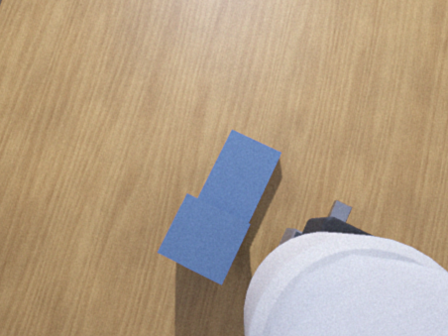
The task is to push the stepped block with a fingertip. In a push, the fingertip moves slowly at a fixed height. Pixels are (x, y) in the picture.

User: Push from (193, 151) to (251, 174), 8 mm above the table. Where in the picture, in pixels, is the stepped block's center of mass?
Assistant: (217, 219)

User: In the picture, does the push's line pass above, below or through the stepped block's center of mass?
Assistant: Above it

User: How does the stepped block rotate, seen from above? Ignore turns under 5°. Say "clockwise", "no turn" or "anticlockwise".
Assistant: clockwise
